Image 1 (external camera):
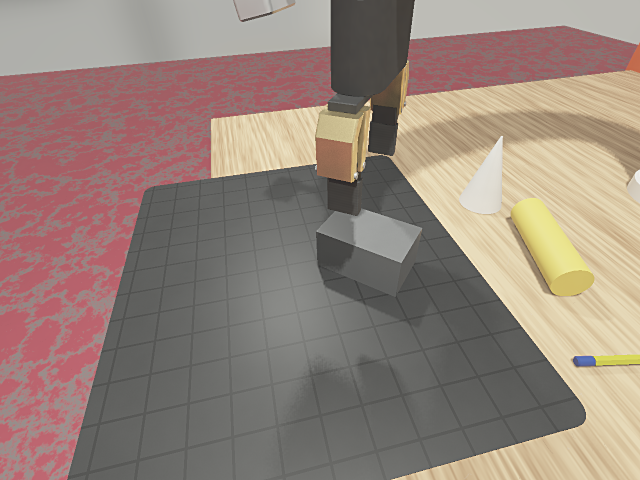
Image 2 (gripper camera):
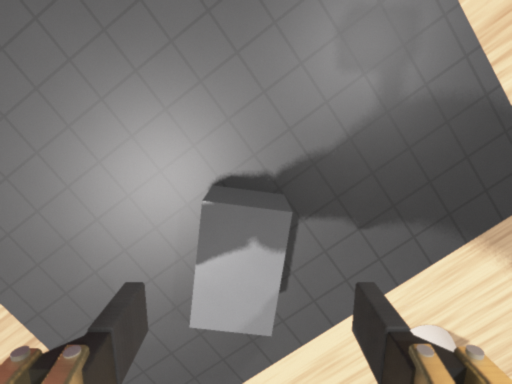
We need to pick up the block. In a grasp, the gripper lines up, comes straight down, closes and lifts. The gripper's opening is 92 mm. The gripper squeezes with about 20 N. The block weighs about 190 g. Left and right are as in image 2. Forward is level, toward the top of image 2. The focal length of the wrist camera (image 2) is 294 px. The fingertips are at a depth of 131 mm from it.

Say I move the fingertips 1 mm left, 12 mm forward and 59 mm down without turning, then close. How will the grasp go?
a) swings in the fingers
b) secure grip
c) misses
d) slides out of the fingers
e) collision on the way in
b

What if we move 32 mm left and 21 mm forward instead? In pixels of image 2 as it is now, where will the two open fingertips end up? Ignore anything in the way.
(67, 264) and (282, 264)

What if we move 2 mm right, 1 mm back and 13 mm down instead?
(160, 293) and (348, 293)
